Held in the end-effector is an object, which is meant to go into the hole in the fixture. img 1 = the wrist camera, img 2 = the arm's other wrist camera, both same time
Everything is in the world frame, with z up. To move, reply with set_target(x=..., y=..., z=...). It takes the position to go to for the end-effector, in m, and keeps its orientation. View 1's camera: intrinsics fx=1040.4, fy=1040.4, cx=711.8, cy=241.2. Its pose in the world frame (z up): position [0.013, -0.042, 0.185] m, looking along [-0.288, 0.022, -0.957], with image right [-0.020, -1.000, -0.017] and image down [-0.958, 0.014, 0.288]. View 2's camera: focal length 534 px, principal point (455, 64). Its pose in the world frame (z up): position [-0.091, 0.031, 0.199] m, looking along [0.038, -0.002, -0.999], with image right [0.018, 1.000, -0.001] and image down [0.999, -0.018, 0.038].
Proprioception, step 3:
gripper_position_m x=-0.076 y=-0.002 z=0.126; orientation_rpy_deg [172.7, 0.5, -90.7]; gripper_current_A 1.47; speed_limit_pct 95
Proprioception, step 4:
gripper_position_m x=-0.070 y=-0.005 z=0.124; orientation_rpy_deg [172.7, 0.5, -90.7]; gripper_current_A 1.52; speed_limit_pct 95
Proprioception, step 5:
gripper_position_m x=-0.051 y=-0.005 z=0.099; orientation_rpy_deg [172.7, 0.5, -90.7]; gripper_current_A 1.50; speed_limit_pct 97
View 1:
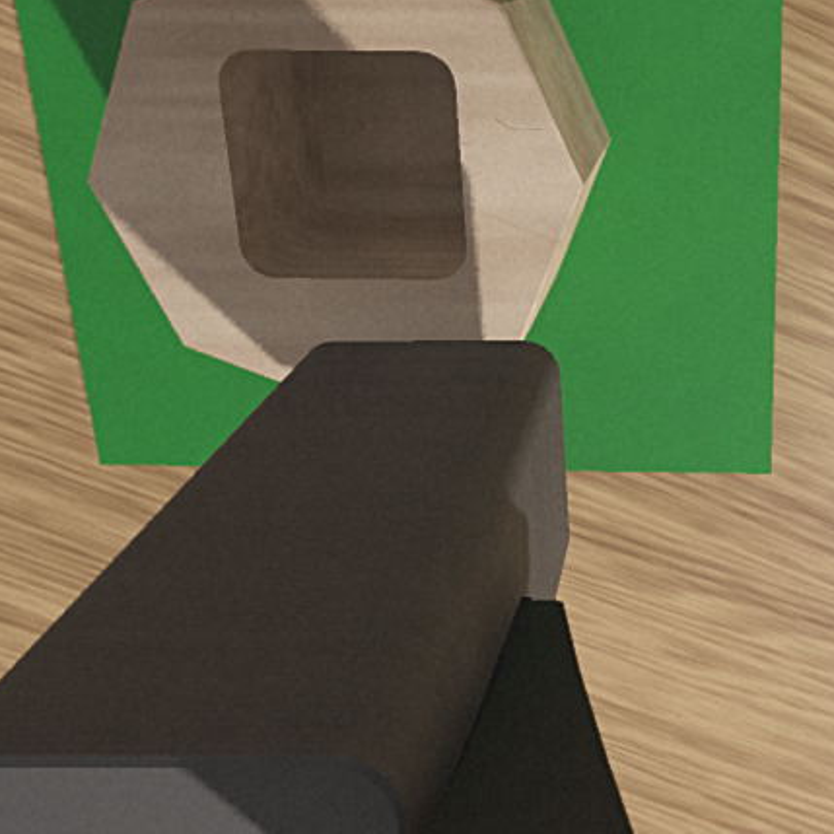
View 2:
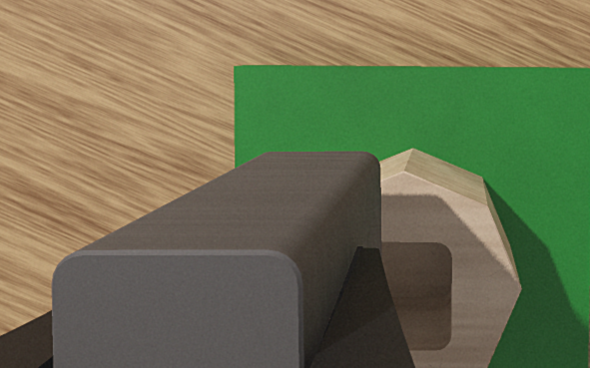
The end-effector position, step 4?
x=-0.070 y=-0.005 z=0.124
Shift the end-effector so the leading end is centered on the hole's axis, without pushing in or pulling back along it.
set_target(x=-0.019, y=0.011, z=0.099)
